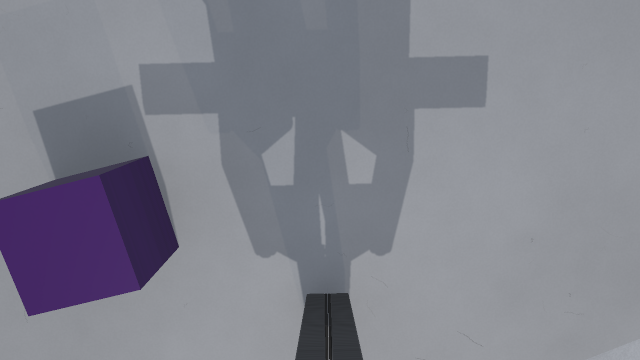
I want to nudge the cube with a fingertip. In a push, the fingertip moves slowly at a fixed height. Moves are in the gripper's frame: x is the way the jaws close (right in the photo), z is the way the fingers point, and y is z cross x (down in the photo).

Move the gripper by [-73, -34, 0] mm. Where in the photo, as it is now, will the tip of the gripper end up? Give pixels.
[131, 238]

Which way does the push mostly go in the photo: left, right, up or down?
left

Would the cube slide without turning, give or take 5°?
No
